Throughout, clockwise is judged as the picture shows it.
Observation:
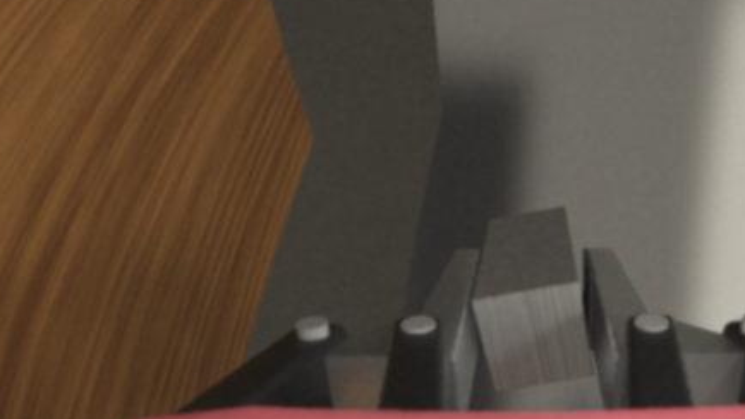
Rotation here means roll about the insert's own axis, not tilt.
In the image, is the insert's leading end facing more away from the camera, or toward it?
away

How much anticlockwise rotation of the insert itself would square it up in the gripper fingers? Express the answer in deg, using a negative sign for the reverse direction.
-10
